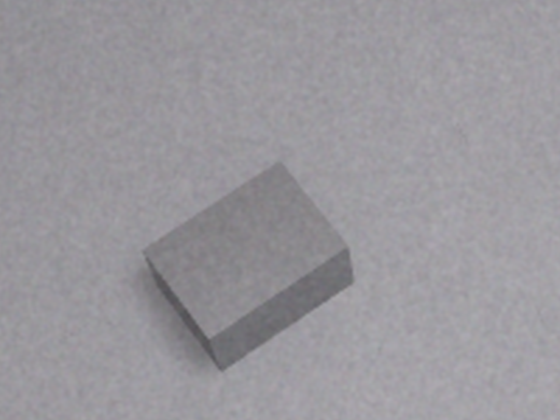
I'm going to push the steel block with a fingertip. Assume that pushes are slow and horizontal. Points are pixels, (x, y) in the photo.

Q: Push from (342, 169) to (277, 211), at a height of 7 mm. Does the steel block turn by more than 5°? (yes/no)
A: yes
